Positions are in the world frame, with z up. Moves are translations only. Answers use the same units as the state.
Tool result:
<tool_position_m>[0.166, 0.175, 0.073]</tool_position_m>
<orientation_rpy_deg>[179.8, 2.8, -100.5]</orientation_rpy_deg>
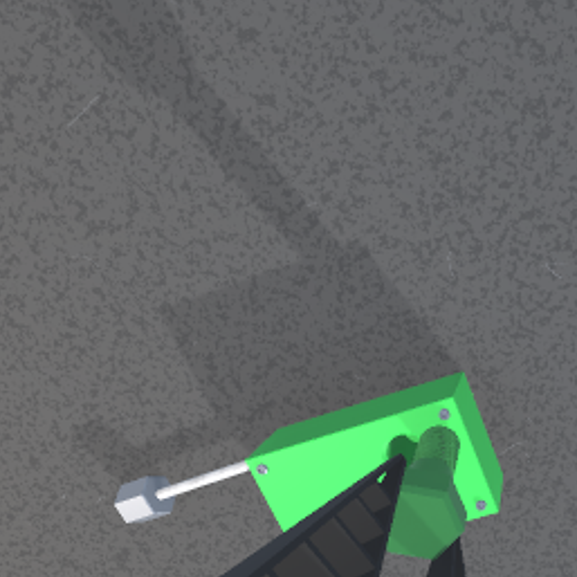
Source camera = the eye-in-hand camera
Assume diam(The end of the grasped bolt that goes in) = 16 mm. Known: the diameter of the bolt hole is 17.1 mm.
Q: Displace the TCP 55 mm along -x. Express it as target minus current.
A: [-0.055, 0.000, 0.000]
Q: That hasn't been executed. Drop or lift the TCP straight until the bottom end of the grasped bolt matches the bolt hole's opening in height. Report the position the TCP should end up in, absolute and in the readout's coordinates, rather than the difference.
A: [0.166, 0.175, 0.069]
